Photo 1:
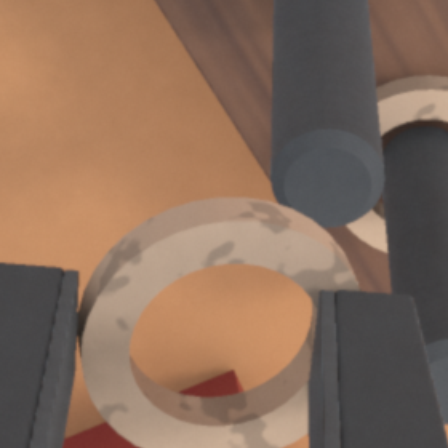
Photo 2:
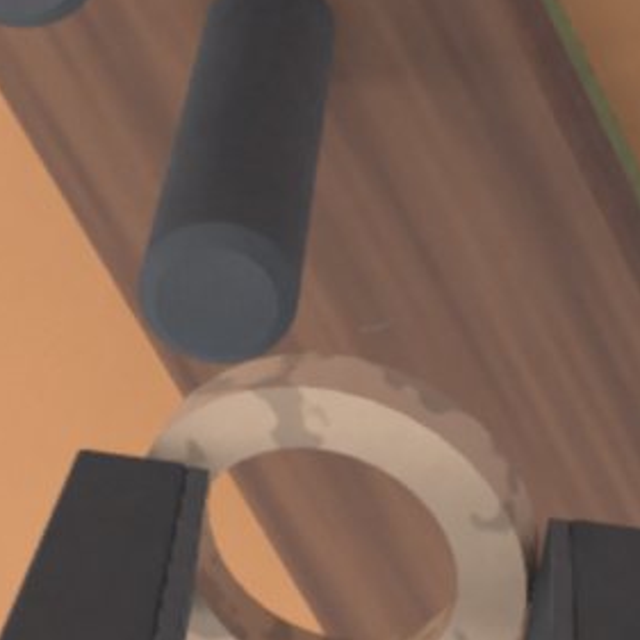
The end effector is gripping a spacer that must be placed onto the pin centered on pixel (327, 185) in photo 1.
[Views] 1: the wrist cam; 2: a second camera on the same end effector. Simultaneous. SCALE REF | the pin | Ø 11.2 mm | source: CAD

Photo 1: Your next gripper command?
Tilt the spacer's tail end 11 degrees to the left, pivoting on its leading end. Move the spacer 9.9 mm to the right. Then slide it straight on.
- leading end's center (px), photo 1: [218, 319]
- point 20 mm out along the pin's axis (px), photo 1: [332, 299]
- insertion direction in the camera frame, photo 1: [0.06, -0.50, 0.87]
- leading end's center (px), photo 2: [339, 527]
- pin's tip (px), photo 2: [216, 303]
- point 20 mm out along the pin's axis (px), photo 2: [185, 458]
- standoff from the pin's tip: 24.9 mm
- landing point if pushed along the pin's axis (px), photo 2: [358, 326]
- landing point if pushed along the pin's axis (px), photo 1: [226, 176]
